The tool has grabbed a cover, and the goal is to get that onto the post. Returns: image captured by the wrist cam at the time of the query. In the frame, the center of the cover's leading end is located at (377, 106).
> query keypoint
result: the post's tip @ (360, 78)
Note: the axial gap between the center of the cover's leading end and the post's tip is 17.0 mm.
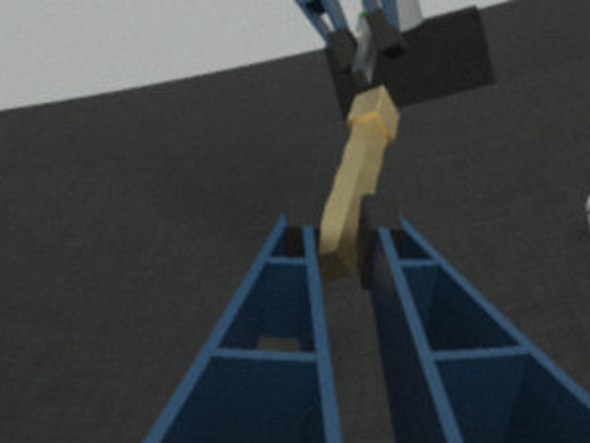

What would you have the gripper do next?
Swing the cover's tail end 2° right and 3° closer to the camera, pivoting on its leading end. Shift the cover 6.8 mm left and 0.7 mm closer to the camera. Then push it straight on.
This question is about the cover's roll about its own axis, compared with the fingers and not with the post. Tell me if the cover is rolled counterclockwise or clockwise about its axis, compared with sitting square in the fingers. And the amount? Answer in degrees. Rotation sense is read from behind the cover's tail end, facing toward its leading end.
32° counterclockwise
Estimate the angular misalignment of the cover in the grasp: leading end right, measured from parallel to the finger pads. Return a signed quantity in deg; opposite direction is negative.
14
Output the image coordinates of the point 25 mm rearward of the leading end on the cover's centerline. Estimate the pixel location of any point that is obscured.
(365, 147)
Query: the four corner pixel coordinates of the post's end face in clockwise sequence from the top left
(350, 73), (362, 68), (370, 84), (359, 88)
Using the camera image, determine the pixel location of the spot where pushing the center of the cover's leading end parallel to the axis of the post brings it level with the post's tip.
(381, 84)
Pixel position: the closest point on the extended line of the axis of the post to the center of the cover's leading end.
(355, 100)
